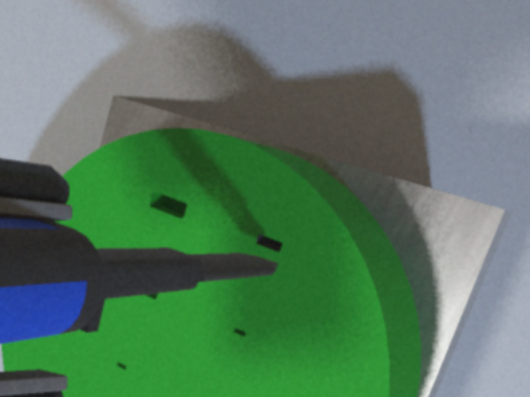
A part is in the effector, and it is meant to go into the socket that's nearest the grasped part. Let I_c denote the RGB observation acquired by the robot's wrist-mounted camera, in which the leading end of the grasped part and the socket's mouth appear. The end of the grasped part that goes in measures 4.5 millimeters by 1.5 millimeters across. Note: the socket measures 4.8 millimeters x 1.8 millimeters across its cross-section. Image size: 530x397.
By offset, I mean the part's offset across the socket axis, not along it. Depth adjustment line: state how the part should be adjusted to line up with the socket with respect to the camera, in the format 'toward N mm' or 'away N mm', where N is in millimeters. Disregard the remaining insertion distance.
away 1.4 mm
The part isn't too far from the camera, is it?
No, it isn't.
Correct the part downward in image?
No
